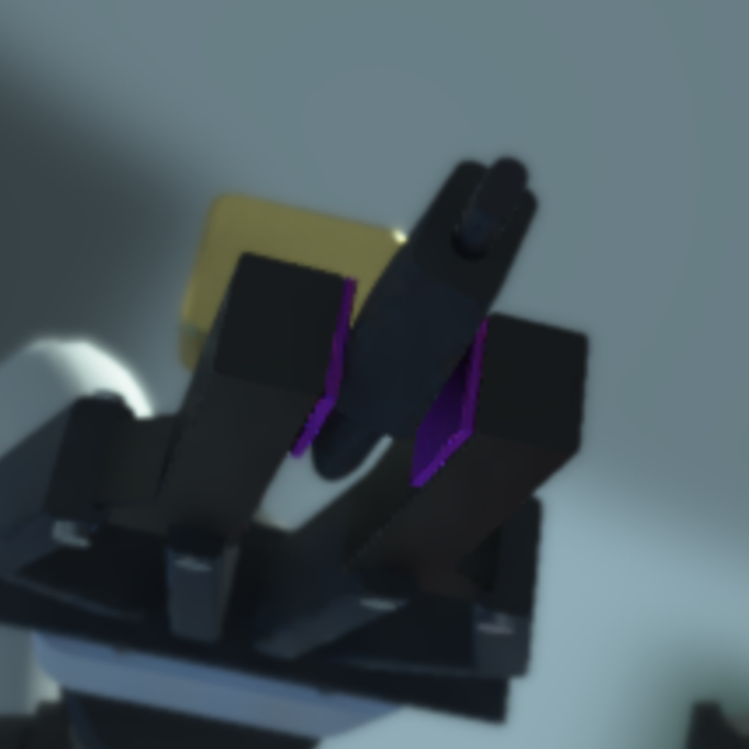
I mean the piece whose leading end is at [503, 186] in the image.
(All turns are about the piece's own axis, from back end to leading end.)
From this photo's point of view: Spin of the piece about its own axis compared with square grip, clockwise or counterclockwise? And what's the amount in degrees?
Clockwise, 15.7 degrees
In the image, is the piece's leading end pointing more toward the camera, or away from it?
Toward
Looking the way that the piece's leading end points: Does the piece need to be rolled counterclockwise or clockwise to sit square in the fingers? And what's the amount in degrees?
Clockwise, 15.7 degrees
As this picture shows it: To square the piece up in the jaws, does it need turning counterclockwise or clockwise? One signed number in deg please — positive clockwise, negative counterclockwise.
-15.7
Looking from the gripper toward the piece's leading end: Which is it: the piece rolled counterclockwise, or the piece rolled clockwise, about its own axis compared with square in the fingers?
Counterclockwise
